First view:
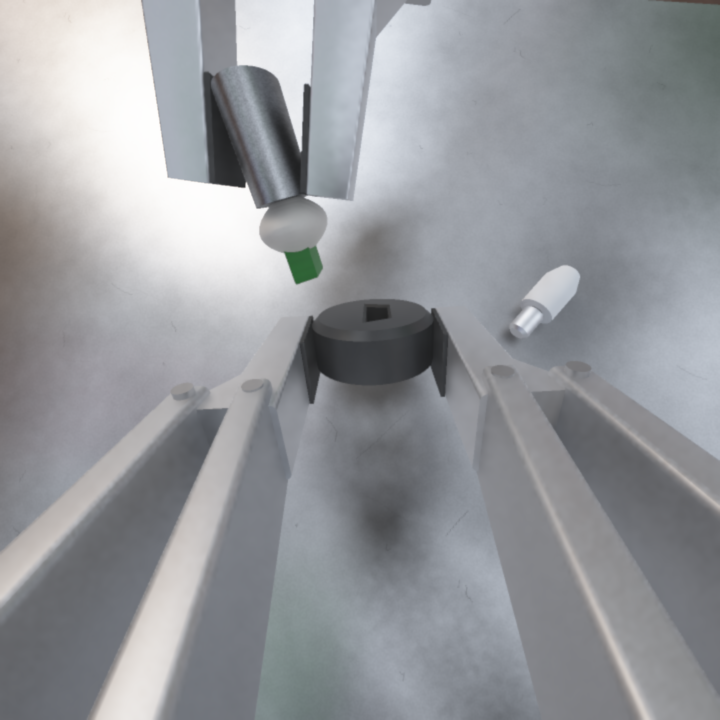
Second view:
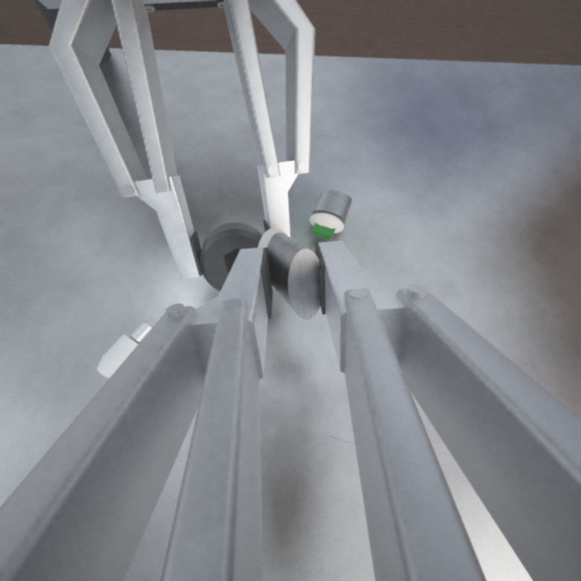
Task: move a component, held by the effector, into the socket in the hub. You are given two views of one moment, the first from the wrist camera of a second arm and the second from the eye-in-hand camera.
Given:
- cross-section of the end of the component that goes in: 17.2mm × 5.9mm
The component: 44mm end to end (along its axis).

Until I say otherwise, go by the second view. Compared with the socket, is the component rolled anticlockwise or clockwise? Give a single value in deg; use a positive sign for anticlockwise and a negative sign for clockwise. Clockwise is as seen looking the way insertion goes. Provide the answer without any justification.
1
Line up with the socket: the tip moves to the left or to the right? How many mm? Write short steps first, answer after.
Tip at (267, 251), socket at (234, 267)
Gap along the axis ≈ 14.9 mm
Pushed straight in, it lands at (263, 242)
Its miss has a component of 33.9 px to the right
Scale that way ≈ 1.87 px/mm
Offset = 33.9 / 1.87 = 18.1 mm
Final answer: 18.1 mm left
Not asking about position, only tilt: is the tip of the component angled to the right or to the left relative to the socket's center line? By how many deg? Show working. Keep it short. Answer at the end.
Tip at (267, 251)
30 mm back along its center line: (291, 272)
If it were straight, that would be at (276, 277)
The difference has a component of 15.2 px to the right
At about 2.5 px/mm, that's 15.2 / 2.5 = 6.1 mm
Its tail end leans asin(6.1 / 30) = 12° that way, so its tip points to the left
Final answer: 12° left
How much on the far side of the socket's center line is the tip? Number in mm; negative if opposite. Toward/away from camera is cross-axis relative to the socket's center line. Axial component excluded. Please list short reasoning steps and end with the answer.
The second view: tip at (267, 251), socket at (234, 267)
The first view: tip at (311, 275), socket at (376, 311)
Let g be the gap along the axis, d the offset away from the second view's camera, and s the offset to the right in the second view
s ≈ 18.1 mm
In the second view it looks -6.7 mm out along the axis: 0.39 g + 0.91 d - 0.14 s = -6.7
In the first view it looks 11.0 mm out along the axis: 0.96 g + 0.28 d - 0.01 s = 11.0
Solving: g = 14.8 mm, d = -10.9 mm
Final answer: -10.9
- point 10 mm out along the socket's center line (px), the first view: (375, 280)
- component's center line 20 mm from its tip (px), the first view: (285, 199)
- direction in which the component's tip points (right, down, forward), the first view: [0.27, 0.87, 0.41]
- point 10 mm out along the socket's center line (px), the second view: (234, 274)
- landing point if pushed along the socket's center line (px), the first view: (317, 326)
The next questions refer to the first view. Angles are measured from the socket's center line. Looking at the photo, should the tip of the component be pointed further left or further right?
It should be pointed further left.
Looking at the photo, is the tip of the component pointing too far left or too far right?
It's pointing too far right.
